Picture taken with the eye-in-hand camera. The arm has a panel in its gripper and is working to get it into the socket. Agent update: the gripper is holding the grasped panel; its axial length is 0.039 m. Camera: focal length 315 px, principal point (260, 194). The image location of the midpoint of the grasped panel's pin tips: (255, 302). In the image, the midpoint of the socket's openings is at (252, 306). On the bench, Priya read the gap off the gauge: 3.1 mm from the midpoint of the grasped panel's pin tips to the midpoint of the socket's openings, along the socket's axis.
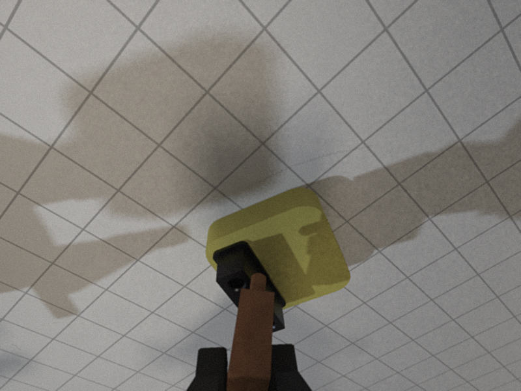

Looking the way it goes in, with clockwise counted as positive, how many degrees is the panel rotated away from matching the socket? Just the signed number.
+30
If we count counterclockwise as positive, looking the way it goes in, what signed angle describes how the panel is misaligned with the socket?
-30°
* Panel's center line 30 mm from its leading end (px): (247, 382)
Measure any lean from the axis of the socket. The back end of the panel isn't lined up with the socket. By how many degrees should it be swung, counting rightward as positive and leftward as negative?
+8°
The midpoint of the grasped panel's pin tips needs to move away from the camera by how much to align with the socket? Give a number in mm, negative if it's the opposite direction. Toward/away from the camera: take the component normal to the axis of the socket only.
+5.9
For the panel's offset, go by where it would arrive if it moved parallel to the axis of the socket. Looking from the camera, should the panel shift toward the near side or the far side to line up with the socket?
Far side
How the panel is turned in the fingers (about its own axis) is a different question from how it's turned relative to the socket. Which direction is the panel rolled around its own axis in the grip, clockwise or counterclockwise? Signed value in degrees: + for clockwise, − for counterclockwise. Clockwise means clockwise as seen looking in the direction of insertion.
+5
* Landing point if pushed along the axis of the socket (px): (255, 296)
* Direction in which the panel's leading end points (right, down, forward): [0.08, -0.54, 0.84]
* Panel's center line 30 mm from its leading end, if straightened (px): (259, 382)
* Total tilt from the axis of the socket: 8°
